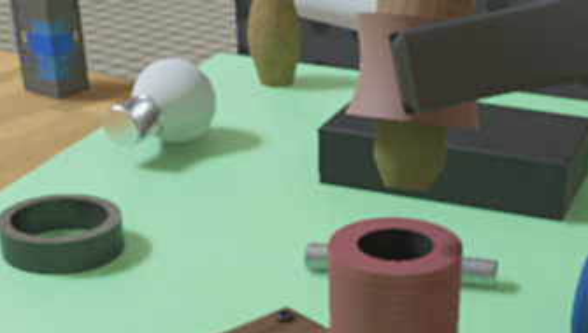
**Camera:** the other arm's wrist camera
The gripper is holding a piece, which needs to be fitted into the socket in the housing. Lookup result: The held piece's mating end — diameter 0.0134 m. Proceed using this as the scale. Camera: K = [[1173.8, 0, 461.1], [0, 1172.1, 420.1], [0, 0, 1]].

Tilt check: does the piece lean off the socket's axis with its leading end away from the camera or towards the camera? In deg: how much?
19 degrees towards
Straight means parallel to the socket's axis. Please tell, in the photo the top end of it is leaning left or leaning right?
right
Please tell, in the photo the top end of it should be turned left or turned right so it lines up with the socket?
left
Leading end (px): [406, 188]
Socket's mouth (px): [395, 244]
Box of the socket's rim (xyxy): [356, 228, 434, 261]
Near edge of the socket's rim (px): [395, 261]
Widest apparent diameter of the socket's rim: 78 px
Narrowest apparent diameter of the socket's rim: 33 px
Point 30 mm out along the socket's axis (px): [398, 91]
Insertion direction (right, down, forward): [-0.05, 0.83, 0.55]
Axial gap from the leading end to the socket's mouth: 11.6 mm
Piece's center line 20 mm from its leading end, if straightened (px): [408, 83]
